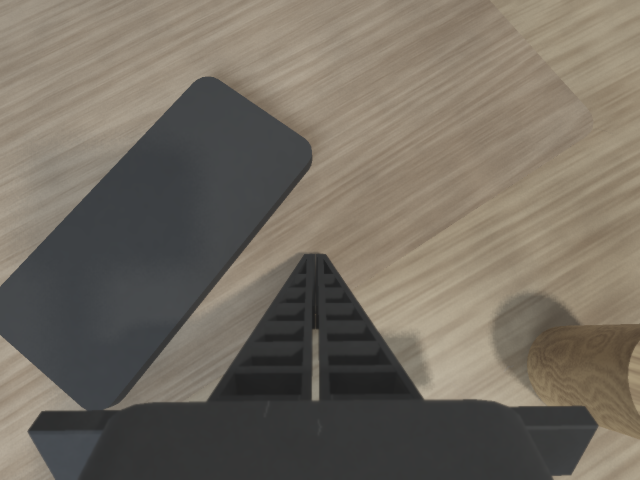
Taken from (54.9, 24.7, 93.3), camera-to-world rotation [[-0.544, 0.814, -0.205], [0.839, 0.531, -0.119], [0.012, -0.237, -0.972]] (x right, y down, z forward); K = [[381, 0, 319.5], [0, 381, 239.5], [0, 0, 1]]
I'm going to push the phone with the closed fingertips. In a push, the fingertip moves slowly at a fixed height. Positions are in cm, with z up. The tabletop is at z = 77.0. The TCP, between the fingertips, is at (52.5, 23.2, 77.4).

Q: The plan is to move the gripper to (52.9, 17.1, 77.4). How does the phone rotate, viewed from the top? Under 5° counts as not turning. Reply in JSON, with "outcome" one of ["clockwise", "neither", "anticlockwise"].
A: {"outcome": "anticlockwise"}
